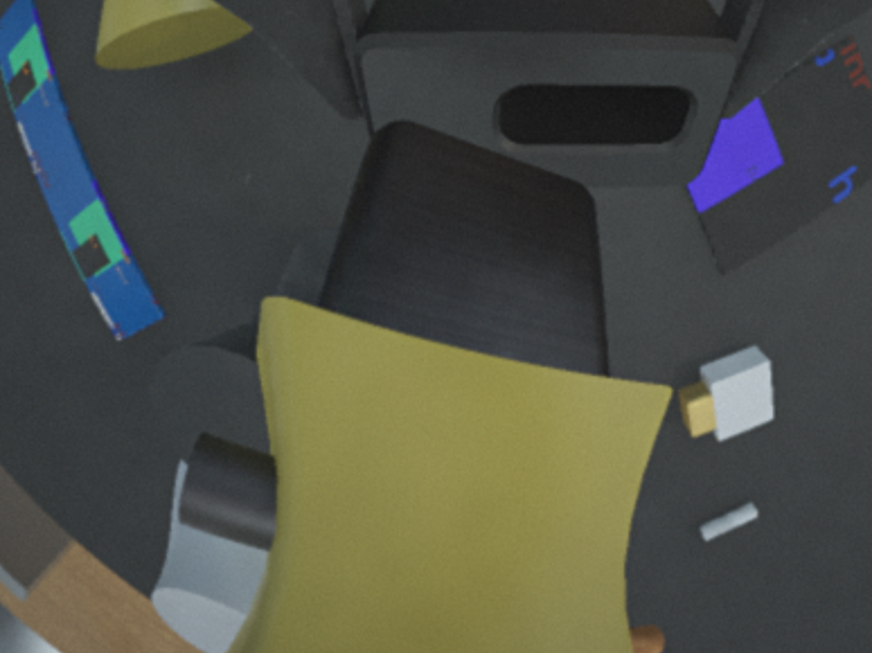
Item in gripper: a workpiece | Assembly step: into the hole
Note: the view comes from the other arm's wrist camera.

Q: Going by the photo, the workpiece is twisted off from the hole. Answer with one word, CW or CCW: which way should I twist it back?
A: CCW
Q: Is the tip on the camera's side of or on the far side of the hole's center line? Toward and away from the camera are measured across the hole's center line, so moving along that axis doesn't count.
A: Camera's side
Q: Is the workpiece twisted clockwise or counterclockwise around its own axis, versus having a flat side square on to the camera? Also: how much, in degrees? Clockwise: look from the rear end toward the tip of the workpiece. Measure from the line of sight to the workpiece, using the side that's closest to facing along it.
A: Clockwise, 19 degrees
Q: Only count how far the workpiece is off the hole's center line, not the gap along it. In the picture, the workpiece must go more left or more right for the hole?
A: More right
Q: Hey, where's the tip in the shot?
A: (481, 180)
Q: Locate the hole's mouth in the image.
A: (597, 121)
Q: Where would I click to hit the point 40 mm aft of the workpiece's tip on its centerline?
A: (447, 543)
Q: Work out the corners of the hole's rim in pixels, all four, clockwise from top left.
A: (500, 89), (697, 91), (679, 148), (499, 149)
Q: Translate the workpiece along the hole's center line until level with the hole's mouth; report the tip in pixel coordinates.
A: (483, 97)
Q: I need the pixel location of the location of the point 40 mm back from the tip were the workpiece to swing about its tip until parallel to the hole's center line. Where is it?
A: (475, 545)
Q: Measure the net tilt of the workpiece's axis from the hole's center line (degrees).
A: 3 degrees
